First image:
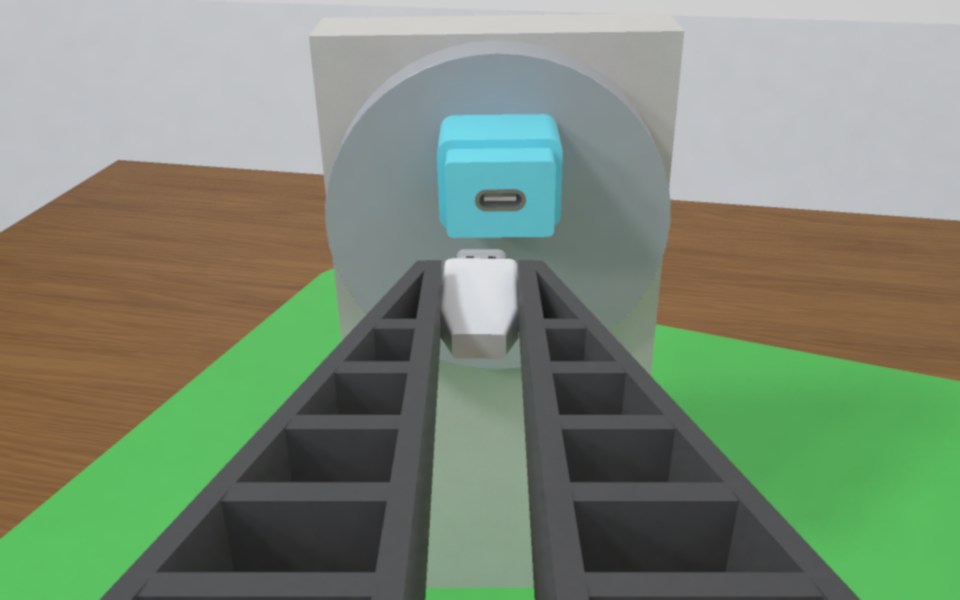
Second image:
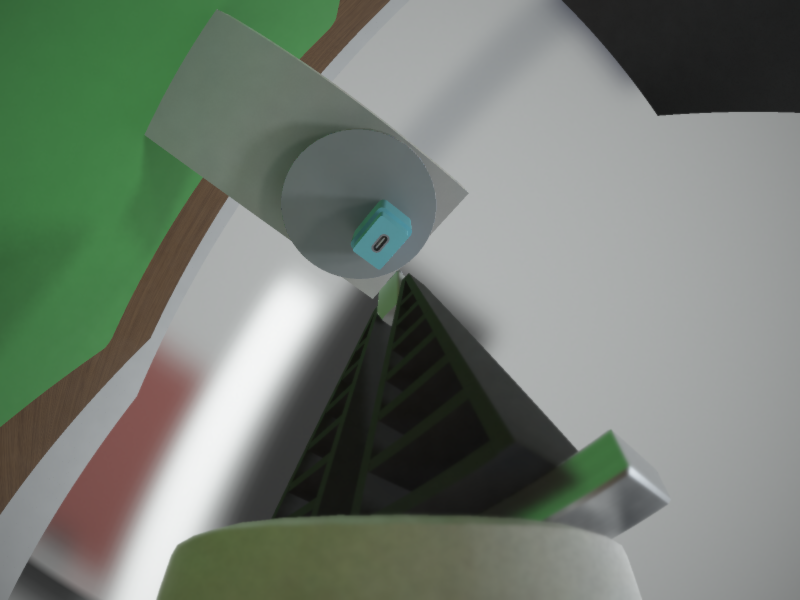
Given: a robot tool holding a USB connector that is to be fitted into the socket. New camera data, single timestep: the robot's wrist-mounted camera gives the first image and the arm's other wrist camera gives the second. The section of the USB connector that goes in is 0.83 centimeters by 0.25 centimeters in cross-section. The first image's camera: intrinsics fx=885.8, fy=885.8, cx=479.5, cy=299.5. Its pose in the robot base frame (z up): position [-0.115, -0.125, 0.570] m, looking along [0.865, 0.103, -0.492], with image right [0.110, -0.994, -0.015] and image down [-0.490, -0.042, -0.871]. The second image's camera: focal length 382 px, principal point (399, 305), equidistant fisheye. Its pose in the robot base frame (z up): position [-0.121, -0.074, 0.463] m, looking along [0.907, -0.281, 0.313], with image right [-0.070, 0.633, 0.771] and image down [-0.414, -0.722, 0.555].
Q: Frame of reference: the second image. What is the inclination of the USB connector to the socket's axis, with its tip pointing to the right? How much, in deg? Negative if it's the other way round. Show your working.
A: Tip at (394, 278)
20 mm back along its center line: (394, 302)
If it were straight, that would be at (393, 302)
The difference has a component of 0.2 px to the right
At about 2.9 px/mm, that's 0.2 / 2.9 = 0.1 mm
Its back end leans asin(0.1 / 20) = 0° that way
Answer: 0
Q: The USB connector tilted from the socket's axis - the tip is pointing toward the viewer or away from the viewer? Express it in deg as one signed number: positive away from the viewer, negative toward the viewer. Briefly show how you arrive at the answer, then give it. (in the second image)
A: Tip at (394, 278)
20 mm back along its center line: (394, 302)
If it were straight, that would be at (393, 302)
The difference has a component of 0.4 px toward the viewer
At about 2.54 px/mm, that's 0.4 / 2.54 = 0.2 mm
Its back end leans asin(0.2 / 20) = 1° that way, so its tip points away from the viewer
Answer: 1
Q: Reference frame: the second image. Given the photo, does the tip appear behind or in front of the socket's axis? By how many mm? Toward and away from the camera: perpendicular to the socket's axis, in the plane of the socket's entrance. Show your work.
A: The second image: tip at (394, 278), socket at (380, 243)
The first image: tip at (481, 255), socket at (500, 200)
Let g be the gap along the axis, d the offset away from the second image's camera, and s the offset to the right in the second image
s ≈ 7.0 mm
In the second image it looks 12.8 mm out along the axis: 0.34 g + 0.94 d - 0.05 s = 12.8
In the first image it looks 9.2 mm out along the axis: 0.39 g - 0.5 d - 0.77 s = 9.2
Solving: g = 37.8 mm, d = 0.3 mm
Answer: 0.3 mm behind
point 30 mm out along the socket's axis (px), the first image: (503, 265)
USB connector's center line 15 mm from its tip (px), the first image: (480, 298)
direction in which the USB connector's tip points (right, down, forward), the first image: [0.01, -0.49, 0.87]
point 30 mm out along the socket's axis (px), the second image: (377, 268)
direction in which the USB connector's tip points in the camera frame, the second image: [-0.01, -0.48, 0.88]
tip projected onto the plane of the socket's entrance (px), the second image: (394, 244)
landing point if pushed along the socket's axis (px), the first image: (481, 174)
